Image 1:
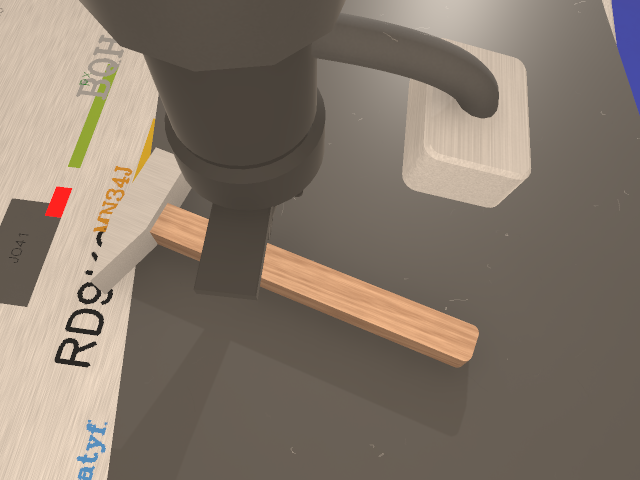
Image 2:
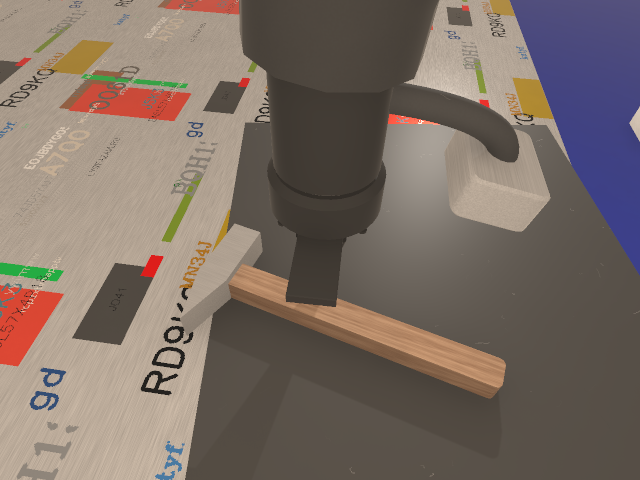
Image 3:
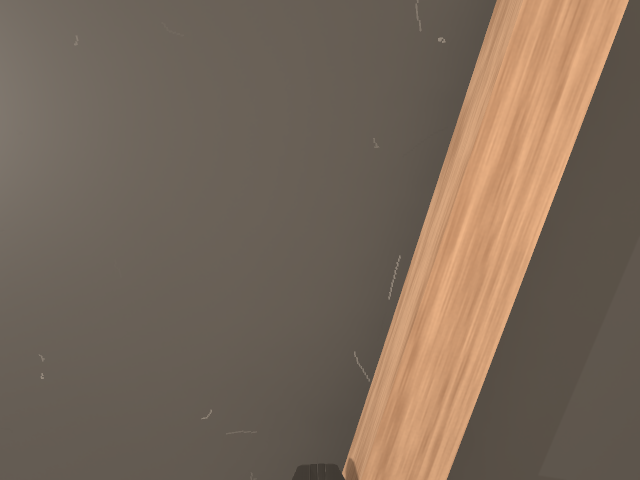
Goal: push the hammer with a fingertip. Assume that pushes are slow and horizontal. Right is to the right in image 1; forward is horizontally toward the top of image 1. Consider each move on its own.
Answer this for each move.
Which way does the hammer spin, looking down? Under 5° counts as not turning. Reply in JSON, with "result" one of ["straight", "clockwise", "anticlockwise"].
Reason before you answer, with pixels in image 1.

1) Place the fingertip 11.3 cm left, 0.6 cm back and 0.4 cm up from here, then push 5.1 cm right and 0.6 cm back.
Center of mass: (166, 219)
Path: (60, 238) to (152, 249)
Looking along the push, its line passes 1.9 cm right of the center of mass.
Pushing on the right turns it counterclockwise.
Answer: {"result": "anticlockwise"}

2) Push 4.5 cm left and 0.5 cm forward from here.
Center of mass: (166, 219)
Path: (267, 232) to (187, 223)
Looking along the push, its line passes 0.1 cm left of the center of mass.
The fingertip meets that side 73° from head-on, so it slides along it, and the force ends up left of the center of mass.
That turns it clockwise.
Answer: {"result": "clockwise"}

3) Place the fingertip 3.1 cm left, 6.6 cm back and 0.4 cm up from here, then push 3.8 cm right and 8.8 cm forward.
Center of mass: (166, 219)
Path: (198, 348) to (279, 194)
Looking along the push, its line passes 5.2 cm right of the center of mass.
Pushing on the right turns it counterclockwise.
Answer: {"result": "anticlockwise"}

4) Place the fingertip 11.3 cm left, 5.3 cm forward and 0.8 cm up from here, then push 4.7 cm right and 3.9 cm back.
Center of mass: (166, 219)
Path: (76, 143) to (148, 202)
Looking along the push, its line passes 0.1 cm right of the center of mass.
That leaves almost no lever to turn it.
Answer: {"result": "straight"}

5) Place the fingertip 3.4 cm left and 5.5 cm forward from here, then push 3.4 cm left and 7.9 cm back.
Center of mass: (166, 219)
Path: (215, 149) to (141, 270)
Looking along the push, its line passes 0.2 cm left of the center of mass.
The fingertip meets that side 56° from head-on, so it slides along it, and the force ends up left of the center of mass.
That turns it clockwise.
Answer: {"result": "clockwise"}
